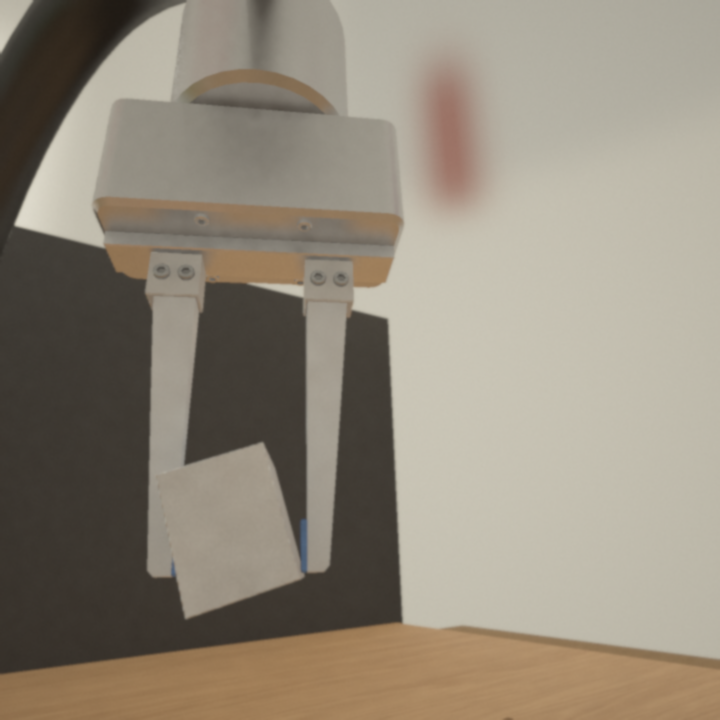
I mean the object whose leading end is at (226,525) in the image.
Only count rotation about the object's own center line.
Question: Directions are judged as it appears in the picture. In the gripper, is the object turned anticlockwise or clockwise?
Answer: Anticlockwise

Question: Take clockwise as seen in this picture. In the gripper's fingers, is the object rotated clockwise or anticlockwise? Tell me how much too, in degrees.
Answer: Anticlockwise, 17 degrees

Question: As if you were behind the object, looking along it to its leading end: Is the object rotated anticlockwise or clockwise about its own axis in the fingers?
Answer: Clockwise

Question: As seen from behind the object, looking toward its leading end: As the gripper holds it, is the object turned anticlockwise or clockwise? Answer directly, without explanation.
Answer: Clockwise
